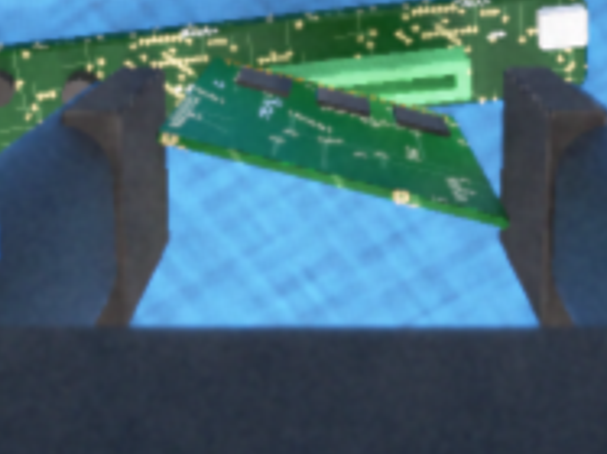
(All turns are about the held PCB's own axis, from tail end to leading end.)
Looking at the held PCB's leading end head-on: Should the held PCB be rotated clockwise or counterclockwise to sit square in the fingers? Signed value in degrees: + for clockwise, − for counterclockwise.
14.3
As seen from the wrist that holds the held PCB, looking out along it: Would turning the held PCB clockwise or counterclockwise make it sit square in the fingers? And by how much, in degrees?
14.3° counterclockwise
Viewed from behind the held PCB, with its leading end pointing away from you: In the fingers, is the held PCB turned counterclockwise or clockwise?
Clockwise
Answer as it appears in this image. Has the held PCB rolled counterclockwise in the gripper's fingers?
No
